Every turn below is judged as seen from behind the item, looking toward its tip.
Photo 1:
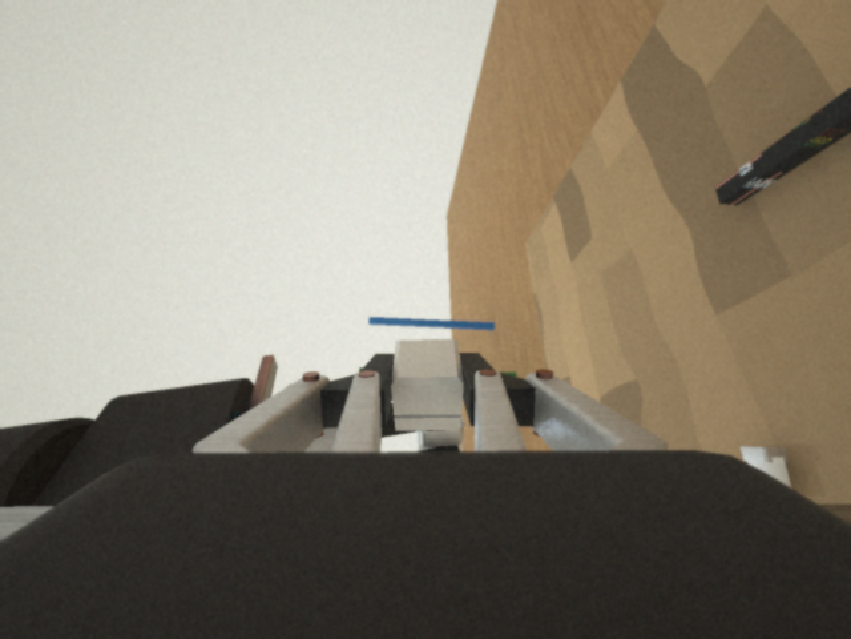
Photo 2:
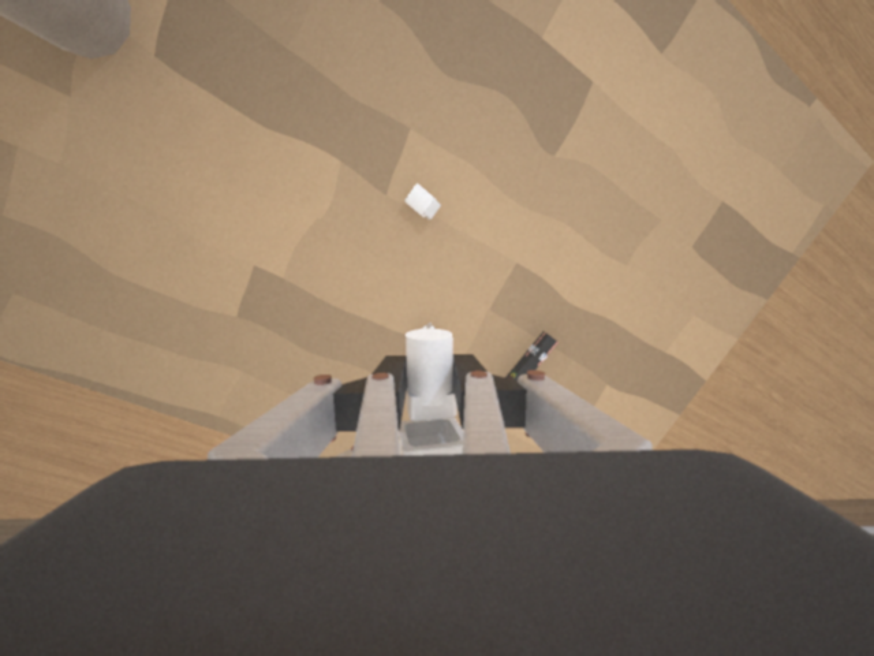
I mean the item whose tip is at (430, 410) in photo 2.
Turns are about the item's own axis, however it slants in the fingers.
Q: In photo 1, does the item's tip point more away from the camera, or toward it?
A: Toward
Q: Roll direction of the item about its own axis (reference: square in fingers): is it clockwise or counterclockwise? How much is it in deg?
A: Counterclockwise, 8.1 deg
